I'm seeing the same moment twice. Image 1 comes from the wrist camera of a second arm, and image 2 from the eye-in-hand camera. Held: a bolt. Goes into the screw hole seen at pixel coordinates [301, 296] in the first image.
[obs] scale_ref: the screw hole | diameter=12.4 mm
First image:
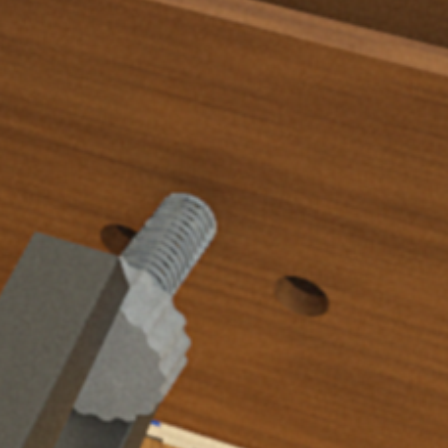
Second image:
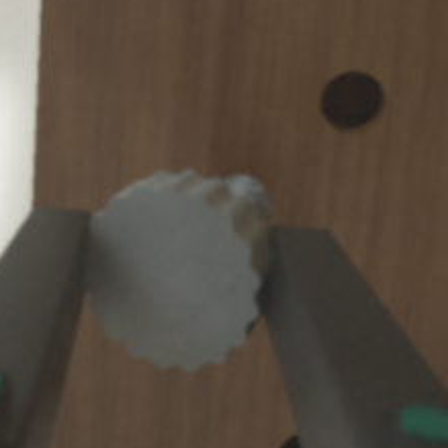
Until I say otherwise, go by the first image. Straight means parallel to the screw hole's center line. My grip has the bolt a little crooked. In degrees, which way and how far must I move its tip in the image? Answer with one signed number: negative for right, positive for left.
4°
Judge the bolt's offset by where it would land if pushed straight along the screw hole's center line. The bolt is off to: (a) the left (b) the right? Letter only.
a
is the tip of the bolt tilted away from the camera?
yes
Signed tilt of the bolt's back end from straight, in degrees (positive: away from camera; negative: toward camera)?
-12°
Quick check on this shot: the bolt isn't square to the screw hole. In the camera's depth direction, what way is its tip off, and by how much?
Away from the camera, 12°
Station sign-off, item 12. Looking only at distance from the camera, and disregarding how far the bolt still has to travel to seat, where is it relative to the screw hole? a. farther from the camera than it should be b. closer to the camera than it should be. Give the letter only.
b
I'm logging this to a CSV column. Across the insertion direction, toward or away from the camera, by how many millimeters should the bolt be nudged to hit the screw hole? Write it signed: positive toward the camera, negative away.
-11.4
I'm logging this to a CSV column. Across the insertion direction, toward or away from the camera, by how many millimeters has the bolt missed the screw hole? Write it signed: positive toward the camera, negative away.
11.4
